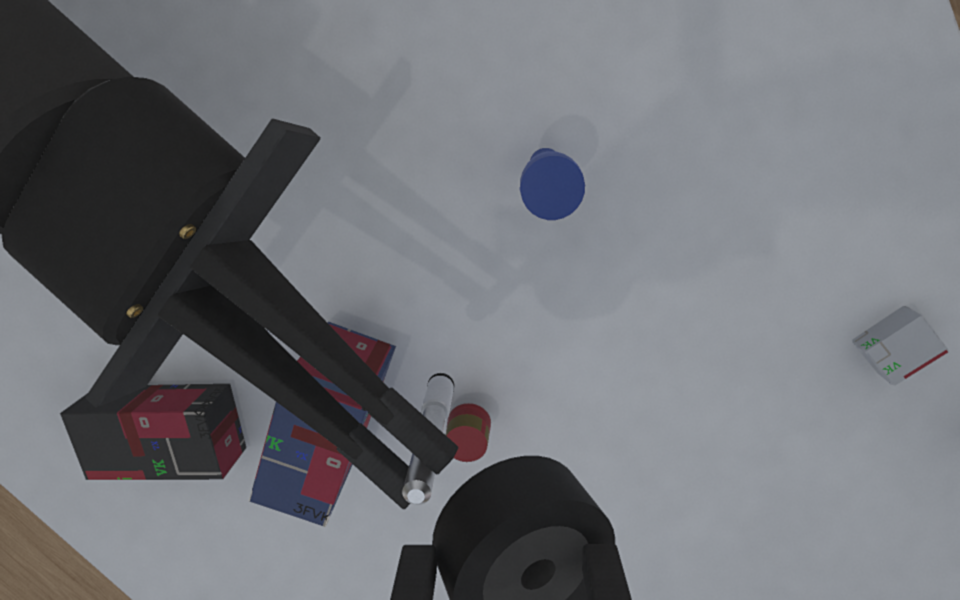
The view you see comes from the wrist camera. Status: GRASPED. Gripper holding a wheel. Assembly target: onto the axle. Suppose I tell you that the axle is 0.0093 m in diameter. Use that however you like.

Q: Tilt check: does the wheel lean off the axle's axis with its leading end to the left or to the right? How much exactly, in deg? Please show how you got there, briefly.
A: Leading end at (508, 521)
10 mm back along its center line: (523, 547)
If it were straight, that would be at (509, 547)
The difference has a component of 14.2 px to the right
At about 3.68 px/mm, that's 14.2 / 3.68 = 3.9 mm
Its back end leans asin(3.9 / 10) = 23° that way, so its leading end points to the left
So: Left, 23°
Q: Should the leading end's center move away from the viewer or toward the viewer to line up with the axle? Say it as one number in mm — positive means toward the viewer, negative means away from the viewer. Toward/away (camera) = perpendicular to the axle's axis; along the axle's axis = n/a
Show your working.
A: Leading end at (508, 521), axle at (416, 496)
Gap along the axis ≈ 14.5 mm
Pushed straight on, it lands at (507, 490)
Its miss has a component of 15.8 px toward the viewer
Scale that way ≈ 2.69 px/mm
Offset = 15.8 / 2.69 = 5.9 mm
So: -5.9
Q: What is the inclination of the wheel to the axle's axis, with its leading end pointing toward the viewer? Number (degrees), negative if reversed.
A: 2
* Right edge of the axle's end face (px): (424, 497)
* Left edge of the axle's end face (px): (407, 495)
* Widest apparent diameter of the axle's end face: 17 px
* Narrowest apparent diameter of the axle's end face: 14 px
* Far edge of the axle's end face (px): (415, 503)
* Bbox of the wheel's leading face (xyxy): [431, 453, 578, 585]
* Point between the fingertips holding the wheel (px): (509, 558)
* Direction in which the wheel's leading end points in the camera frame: [-0.35, -0.35, 0.87]
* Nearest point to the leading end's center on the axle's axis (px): (408, 528)
